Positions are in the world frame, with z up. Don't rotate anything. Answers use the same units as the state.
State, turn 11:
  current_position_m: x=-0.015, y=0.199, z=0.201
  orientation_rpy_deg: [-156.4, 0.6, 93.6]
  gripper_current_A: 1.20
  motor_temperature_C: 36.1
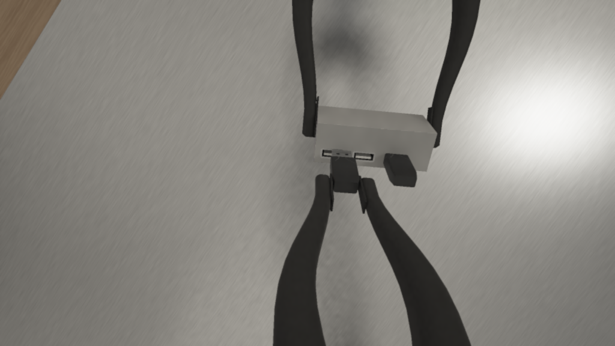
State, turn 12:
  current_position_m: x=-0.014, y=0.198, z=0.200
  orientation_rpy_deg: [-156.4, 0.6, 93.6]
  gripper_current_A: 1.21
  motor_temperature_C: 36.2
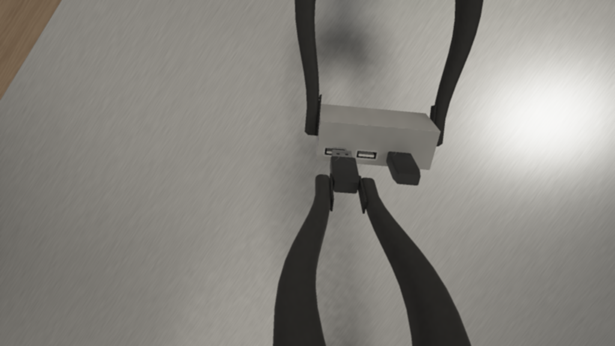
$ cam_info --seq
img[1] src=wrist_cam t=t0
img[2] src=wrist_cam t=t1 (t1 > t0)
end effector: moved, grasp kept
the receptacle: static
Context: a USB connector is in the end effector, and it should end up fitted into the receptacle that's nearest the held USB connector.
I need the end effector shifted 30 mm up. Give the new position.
x=-0.014, y=0.198, z=0.230
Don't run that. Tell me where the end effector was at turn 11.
x=-0.015, y=0.199, z=0.201
